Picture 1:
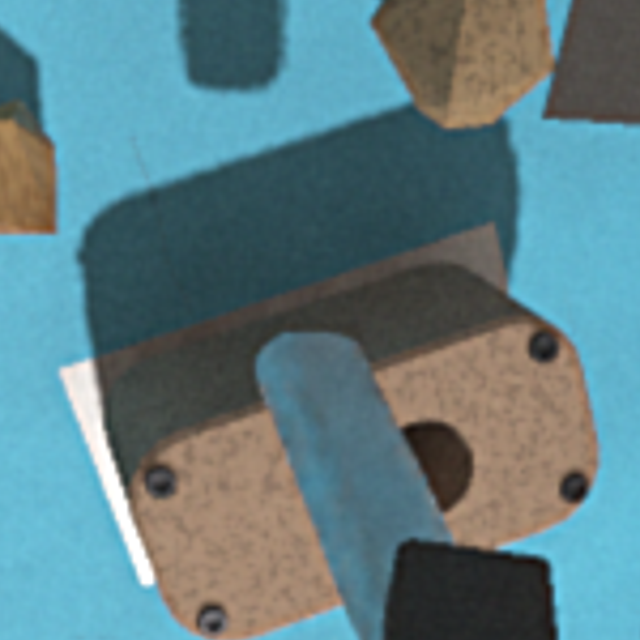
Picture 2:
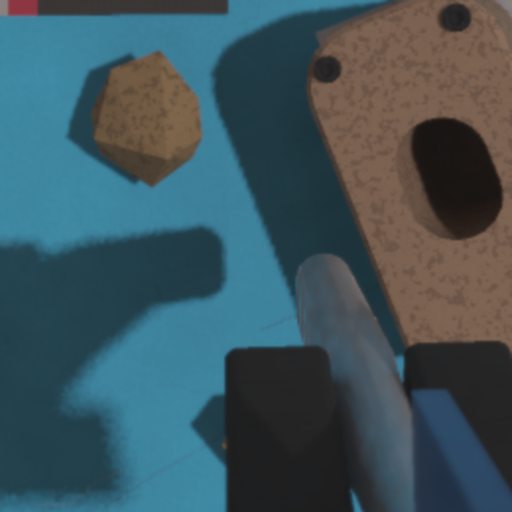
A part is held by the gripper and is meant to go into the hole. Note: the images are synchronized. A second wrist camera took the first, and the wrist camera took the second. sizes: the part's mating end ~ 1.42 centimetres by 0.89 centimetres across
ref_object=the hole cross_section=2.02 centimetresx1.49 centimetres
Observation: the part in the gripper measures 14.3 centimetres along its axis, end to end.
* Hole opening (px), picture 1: (406, 476)
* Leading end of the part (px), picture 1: (303, 350)
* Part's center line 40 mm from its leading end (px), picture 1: (385, 538)
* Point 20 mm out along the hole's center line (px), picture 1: (448, 526)
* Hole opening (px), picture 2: (448, 178)
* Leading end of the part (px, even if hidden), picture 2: (322, 292)
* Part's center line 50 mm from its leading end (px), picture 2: (355, 381)
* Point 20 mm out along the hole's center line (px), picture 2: (433, 200)
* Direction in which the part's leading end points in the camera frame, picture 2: [0.06, -0.08, 0.99]
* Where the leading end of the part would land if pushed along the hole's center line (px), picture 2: (331, 282)
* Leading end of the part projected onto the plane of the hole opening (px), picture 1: (291, 336)
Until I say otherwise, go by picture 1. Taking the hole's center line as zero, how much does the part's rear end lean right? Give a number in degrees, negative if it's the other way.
+1
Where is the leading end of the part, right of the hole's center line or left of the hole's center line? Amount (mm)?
Left, 16 mm
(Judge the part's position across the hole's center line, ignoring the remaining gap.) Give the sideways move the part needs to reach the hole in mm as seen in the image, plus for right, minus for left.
+16 mm
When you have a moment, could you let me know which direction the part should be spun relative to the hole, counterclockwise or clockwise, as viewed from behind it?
Counterclockwise
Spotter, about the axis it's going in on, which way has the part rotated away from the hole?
Clockwise
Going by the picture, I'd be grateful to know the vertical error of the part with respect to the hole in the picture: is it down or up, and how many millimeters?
Up, 21 mm
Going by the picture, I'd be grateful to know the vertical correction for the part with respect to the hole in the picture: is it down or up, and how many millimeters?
Down, 21 mm
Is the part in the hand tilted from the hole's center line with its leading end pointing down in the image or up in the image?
Up
